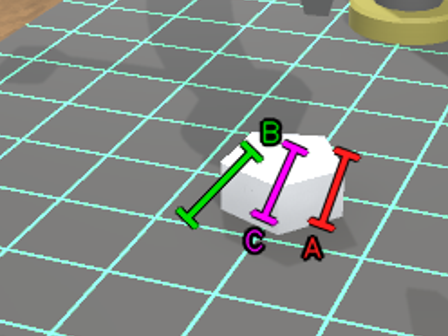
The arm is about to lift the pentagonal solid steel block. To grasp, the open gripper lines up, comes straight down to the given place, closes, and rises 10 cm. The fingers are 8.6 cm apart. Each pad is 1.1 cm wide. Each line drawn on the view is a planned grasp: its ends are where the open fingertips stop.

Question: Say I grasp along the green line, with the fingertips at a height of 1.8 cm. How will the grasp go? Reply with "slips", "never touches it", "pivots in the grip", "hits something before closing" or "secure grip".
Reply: hits something before closing
